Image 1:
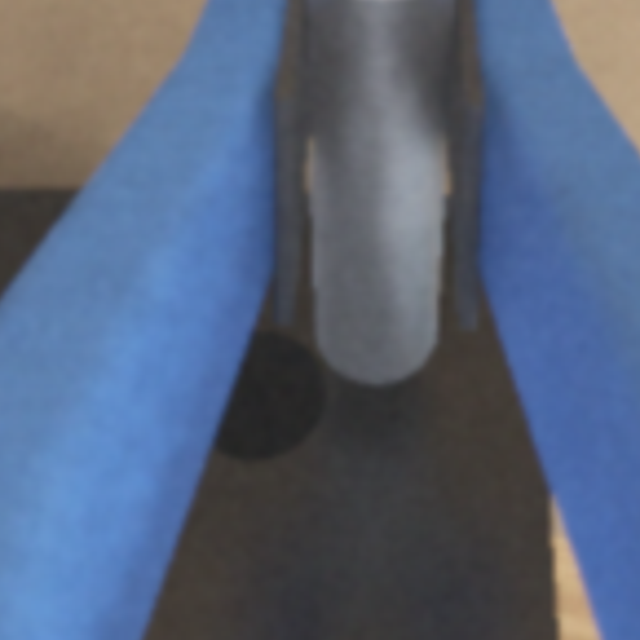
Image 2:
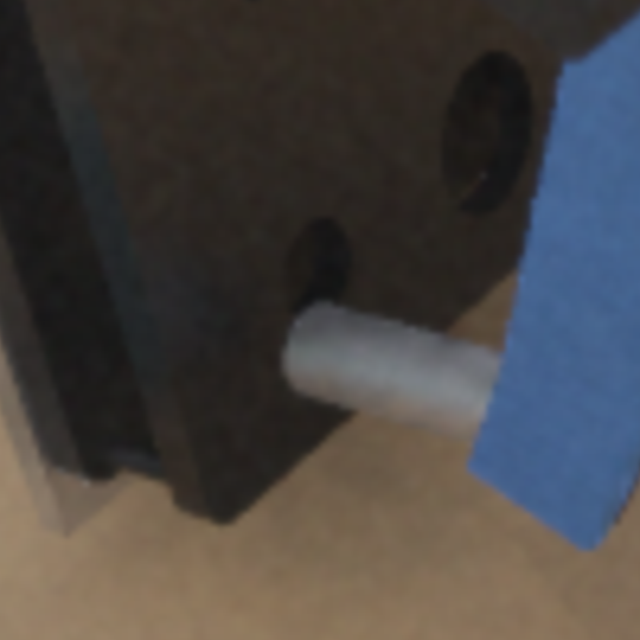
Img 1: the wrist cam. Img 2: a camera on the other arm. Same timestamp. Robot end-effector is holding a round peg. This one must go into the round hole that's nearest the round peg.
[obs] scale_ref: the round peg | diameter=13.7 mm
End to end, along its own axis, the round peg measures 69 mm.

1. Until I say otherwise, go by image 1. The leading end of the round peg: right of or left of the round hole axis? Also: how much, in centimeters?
Right, 1.40 cm
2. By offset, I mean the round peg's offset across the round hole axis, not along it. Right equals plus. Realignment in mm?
-14.0 mm
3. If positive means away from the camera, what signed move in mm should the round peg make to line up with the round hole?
-2.4 mm
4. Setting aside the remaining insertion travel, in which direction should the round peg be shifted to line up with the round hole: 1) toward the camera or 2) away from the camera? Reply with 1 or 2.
1
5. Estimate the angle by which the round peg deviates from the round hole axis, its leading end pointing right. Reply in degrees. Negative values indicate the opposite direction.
0
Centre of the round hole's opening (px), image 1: (255, 393)
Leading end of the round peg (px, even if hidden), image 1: (375, 336)
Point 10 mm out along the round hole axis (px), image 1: (252, 348)
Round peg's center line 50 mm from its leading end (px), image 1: (379, 60)
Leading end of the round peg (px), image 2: (305, 346)
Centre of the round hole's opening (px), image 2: (317, 270)
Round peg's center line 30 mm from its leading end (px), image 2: (474, 394)
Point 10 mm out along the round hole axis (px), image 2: (371, 284)
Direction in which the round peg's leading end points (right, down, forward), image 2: [-0.88, -0.27, 0.39]
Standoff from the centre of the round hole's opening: 0.74 cm
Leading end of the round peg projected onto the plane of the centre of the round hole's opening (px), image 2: (265, 335)
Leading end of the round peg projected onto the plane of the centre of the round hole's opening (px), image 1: (375, 369)
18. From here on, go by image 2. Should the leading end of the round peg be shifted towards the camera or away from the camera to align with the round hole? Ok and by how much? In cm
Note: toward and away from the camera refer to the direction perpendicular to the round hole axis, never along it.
Away, 0.85 cm
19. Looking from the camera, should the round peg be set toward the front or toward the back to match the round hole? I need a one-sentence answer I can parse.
It should be set toward the back.
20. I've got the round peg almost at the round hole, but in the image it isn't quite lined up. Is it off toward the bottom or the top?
bottom
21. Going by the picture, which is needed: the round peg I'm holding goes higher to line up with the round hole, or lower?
higher
